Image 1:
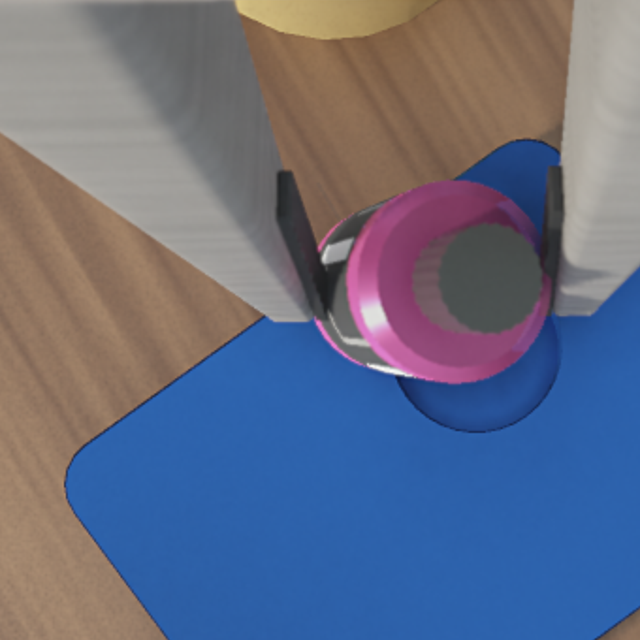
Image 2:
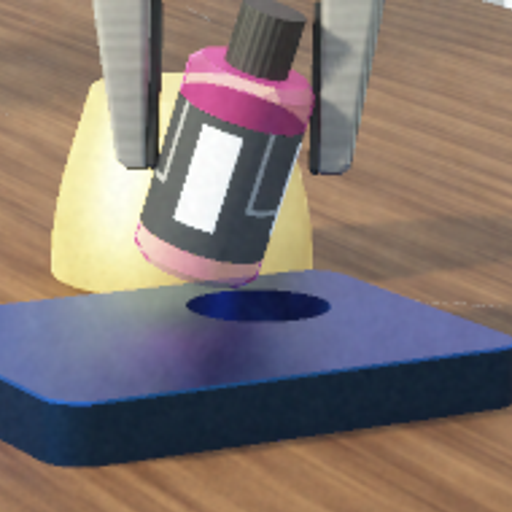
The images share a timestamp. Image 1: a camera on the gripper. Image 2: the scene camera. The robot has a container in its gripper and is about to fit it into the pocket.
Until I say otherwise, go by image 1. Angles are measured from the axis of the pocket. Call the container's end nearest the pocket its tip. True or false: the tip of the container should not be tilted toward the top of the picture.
True
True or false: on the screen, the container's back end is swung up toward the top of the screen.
False
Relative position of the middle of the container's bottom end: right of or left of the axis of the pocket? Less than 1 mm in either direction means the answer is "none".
left
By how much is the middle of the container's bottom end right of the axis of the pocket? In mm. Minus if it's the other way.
-14
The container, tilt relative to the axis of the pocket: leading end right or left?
left
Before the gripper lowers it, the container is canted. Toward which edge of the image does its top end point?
Right
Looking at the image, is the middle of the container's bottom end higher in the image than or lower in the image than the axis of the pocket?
higher
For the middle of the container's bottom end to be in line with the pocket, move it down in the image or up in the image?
down
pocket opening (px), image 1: (476, 346)
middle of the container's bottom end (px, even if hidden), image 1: (387, 288)
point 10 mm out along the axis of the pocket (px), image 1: (475, 343)
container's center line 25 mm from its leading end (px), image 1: (428, 285)
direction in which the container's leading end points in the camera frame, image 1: [-0.33, -0.08, 0.94]
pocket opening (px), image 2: (258, 305)
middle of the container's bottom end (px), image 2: (192, 265)
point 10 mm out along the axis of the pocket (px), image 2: (259, 254)
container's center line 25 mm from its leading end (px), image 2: (230, 147)
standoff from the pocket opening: 6 mm
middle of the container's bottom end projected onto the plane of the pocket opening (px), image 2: (192, 293)
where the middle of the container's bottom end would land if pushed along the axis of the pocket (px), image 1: (390, 292)
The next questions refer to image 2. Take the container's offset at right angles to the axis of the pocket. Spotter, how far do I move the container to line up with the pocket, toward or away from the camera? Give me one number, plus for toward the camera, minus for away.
+10 mm
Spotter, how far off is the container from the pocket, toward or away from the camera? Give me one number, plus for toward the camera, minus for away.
-10 mm
